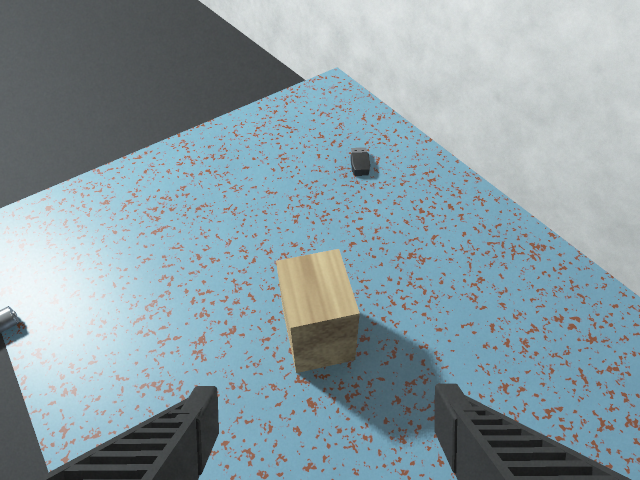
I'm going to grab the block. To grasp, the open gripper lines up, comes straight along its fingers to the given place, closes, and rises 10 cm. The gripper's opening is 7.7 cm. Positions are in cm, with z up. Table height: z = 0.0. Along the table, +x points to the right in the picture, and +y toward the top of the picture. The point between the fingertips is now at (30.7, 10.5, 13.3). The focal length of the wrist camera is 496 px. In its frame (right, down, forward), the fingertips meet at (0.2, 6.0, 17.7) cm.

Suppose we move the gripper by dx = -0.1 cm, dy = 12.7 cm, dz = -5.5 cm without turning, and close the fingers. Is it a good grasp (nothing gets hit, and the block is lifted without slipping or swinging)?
No.
